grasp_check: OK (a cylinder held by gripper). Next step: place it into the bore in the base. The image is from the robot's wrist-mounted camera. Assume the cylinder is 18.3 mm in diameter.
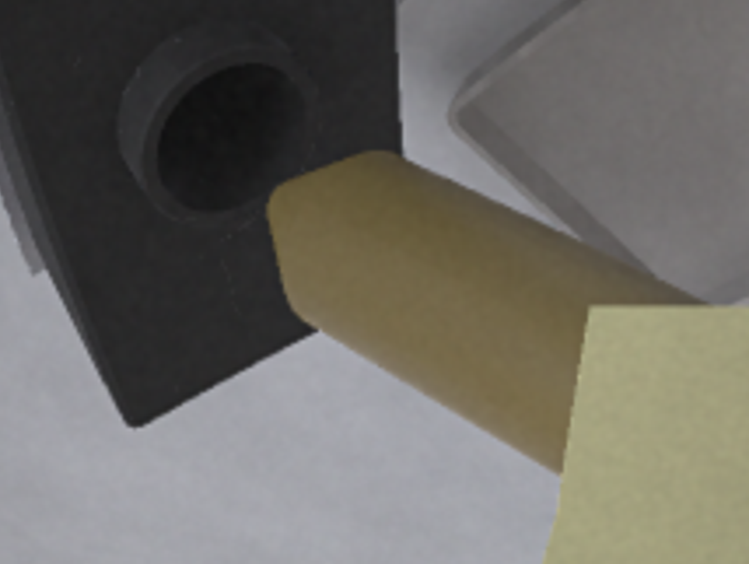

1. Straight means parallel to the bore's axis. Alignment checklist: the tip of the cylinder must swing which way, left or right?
right

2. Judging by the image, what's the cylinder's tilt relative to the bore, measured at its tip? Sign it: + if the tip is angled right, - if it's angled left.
-15°
